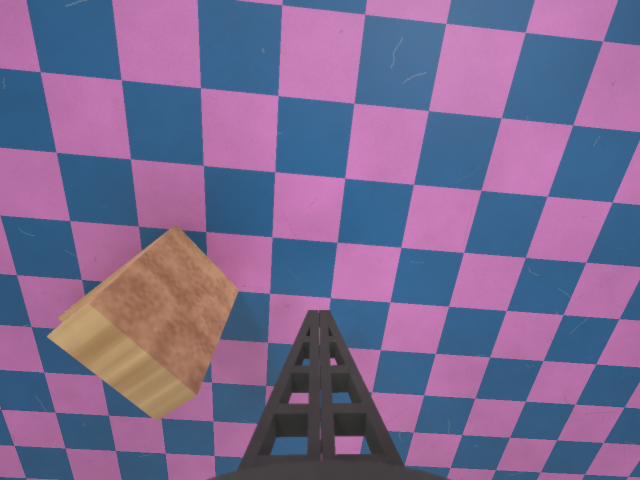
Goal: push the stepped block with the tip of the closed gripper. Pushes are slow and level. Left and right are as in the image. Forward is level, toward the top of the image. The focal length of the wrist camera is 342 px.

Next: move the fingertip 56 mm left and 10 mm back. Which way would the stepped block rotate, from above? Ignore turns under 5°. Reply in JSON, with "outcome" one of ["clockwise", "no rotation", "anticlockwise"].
{"outcome": "clockwise"}
